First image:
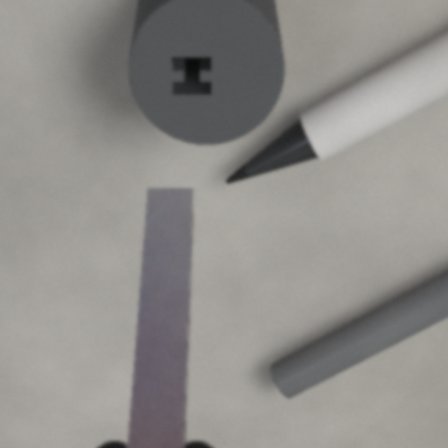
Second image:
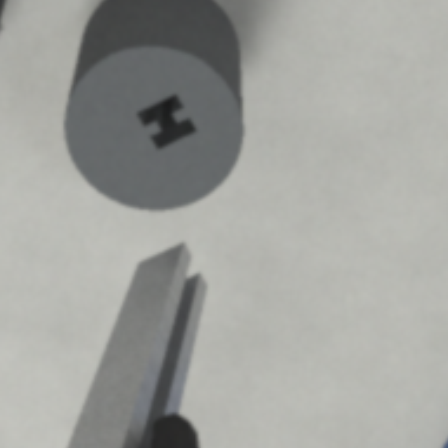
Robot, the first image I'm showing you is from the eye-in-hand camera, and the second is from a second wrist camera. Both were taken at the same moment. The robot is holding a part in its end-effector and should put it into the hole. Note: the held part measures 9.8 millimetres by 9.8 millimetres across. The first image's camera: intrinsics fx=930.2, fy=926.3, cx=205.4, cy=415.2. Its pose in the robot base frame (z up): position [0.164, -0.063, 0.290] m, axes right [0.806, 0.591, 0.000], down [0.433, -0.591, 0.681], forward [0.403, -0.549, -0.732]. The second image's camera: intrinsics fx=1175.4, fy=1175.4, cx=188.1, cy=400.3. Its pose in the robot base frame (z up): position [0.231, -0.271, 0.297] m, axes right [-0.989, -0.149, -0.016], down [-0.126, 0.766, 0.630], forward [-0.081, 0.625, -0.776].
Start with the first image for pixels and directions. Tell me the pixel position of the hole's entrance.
(191, 76)

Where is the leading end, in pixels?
(171, 205)

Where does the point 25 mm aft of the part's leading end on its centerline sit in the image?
(166, 290)

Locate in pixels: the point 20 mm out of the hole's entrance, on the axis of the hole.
(191, 108)

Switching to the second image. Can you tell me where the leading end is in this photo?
(173, 274)

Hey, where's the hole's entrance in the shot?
(166, 122)

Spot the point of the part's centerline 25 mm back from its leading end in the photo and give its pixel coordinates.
(156, 328)

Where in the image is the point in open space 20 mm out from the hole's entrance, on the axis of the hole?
(164, 162)

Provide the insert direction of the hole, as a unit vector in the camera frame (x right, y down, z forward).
[0.02, -0.63, 0.78]

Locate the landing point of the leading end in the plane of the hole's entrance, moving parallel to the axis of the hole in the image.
(180, 115)

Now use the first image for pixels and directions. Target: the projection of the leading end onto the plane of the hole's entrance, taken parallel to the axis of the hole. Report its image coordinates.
(177, 76)

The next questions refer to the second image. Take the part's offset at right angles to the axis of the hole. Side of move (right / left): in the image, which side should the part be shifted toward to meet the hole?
Left

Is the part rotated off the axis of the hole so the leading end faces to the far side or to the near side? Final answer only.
far side

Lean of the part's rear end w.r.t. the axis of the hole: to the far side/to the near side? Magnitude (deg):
11° to the near side

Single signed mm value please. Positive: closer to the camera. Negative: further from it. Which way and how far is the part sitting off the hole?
2.1

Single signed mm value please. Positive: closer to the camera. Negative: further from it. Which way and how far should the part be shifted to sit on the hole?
-2.1

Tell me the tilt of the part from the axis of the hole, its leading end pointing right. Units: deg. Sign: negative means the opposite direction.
6

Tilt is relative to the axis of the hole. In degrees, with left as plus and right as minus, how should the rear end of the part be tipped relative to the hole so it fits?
-6°
